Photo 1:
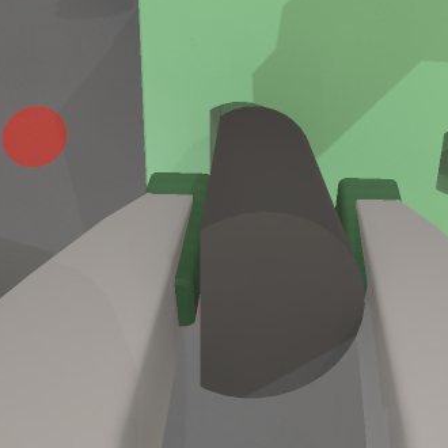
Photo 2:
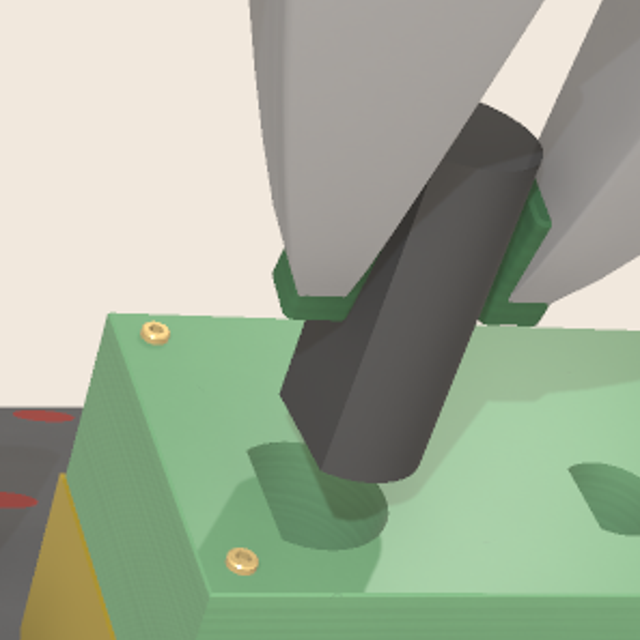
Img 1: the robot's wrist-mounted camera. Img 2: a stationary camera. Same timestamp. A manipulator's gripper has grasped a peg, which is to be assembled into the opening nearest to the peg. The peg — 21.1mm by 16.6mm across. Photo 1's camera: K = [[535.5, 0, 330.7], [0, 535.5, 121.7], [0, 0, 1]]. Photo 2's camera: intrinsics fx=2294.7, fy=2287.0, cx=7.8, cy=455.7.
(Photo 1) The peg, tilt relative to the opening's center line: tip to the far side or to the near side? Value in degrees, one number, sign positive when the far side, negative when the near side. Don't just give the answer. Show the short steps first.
If it were straight, the peg would be seen about 24° from end-on
It's seen about 19° from end-on
Its back end leans 24 - 19 = 5° to the near side, so its tip points to the far side
=> +5

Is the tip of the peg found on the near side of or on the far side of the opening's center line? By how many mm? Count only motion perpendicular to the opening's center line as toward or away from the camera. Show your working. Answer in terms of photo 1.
Photo 1: tip at (254, 163), opening at (241, 153)
Photo 2: tip at (342, 435), opening at (308, 494)
Let g be the gap along the axis, d the offset away from photo 1's camera, and s the offset to the right in photo 1
s ≈ 2.5 mm
In photo 1 it looks 1.3 mm out along the axis: 0.4 g + 0.92 d - 0.03 s = 1.3
In photo 2 it looks 8.7 mm out along the axis: 0.79 g - 0.57 d + 0.22 s = 8.7
Solving: g = 8.7 mm, d = -2.3 mm
=> Near side, 2.3 mm

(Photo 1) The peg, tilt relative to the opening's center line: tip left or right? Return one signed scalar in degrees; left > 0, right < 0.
+3
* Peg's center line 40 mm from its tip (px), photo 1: (260, 284)
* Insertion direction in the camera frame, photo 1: [-0.08, -0.34, 0.94]
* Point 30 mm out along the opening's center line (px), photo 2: (372, 310)
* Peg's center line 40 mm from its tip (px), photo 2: (444, 161)
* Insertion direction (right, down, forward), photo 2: [-0.18, 0.76, 0.63]
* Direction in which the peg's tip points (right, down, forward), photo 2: [-0.23, 0.81, 0.54]
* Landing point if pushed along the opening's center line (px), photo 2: (324, 485)
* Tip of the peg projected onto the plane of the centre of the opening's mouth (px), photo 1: (256, 145)

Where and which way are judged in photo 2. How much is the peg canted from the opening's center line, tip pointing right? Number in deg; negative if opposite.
-1
